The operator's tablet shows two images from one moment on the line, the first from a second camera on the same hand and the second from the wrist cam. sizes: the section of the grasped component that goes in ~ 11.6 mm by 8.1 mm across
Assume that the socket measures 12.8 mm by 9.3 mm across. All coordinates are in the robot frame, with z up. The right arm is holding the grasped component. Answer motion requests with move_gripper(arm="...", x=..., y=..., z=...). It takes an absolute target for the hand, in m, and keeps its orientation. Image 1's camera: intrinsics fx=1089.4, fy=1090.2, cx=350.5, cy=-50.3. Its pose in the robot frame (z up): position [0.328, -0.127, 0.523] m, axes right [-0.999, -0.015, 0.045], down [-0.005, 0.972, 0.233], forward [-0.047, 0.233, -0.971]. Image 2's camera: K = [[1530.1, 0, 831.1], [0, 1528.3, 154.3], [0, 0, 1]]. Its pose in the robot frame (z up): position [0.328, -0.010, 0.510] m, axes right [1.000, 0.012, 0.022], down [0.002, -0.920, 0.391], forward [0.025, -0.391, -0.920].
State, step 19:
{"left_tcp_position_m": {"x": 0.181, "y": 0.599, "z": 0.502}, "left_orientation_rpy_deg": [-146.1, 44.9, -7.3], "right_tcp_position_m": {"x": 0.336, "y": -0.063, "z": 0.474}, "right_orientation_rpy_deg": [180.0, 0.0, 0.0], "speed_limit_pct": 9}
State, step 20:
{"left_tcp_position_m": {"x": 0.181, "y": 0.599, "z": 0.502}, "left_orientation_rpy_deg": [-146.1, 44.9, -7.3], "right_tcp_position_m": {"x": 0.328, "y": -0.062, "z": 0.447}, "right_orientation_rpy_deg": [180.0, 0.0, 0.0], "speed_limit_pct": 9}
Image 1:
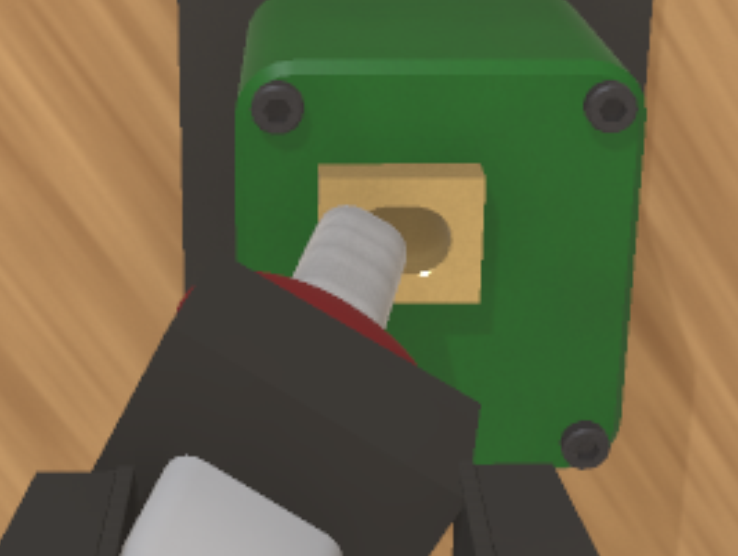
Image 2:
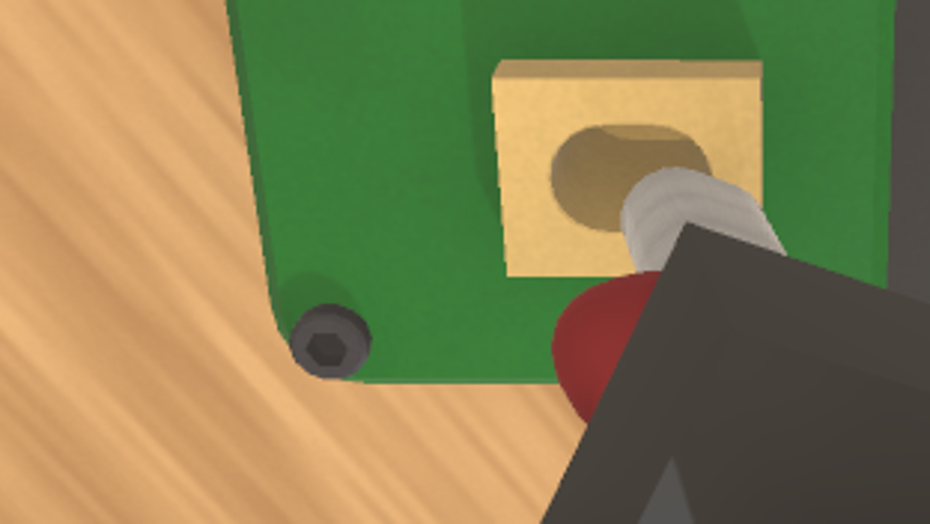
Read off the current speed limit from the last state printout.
9%
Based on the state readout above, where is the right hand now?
{"x": 0.328, "y": -0.062, "z": 0.447}
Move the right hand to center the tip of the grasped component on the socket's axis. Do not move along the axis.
move_gripper(arm="right", x=0.323, y=-0.060, z=0.447)
